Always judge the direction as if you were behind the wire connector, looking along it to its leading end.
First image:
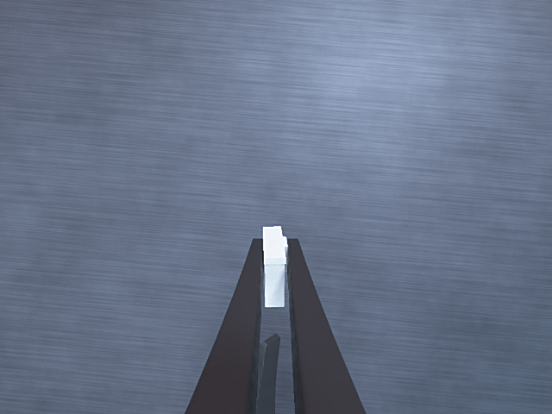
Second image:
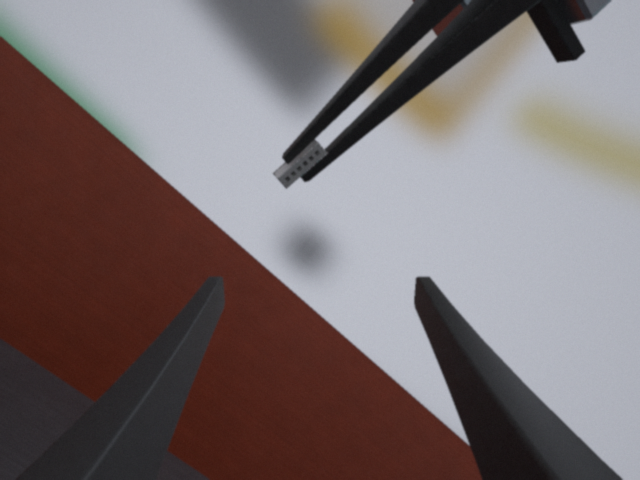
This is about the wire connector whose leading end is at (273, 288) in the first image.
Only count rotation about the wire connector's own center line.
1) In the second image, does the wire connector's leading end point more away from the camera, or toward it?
toward
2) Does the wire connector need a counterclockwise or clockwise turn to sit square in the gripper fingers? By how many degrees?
clockwise, 3°
